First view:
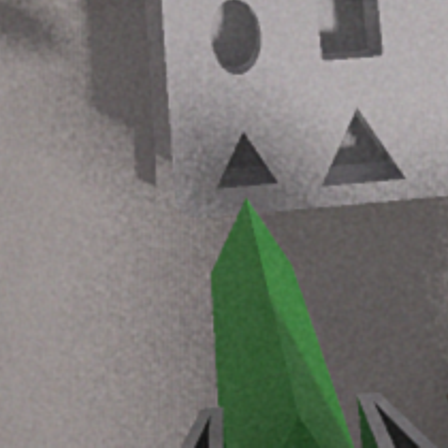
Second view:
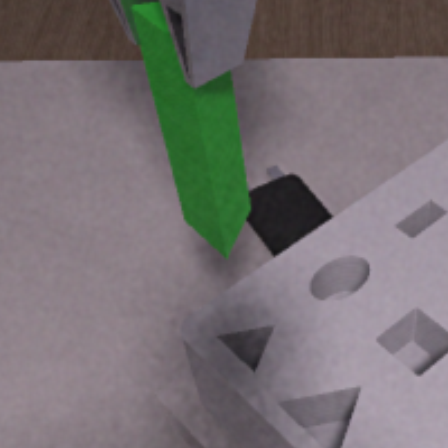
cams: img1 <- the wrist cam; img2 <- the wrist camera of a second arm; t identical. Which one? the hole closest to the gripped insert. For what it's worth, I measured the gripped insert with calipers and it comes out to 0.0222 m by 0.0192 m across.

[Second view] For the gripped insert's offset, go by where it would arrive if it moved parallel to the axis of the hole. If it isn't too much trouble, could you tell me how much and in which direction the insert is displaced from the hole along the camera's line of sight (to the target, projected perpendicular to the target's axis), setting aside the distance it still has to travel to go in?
1.8 mm away from the camera
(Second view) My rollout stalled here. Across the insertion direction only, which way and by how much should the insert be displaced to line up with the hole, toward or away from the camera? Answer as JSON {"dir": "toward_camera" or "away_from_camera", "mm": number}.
{"dir": "toward_camera", "mm": 1.8}
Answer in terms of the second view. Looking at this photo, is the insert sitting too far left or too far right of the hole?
It's sitting too far left.
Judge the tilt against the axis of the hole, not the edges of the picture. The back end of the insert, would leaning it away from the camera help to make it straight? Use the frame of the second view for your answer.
Yes
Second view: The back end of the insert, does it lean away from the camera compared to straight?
No
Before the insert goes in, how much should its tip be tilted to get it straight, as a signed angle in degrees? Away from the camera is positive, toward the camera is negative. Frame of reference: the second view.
-2°
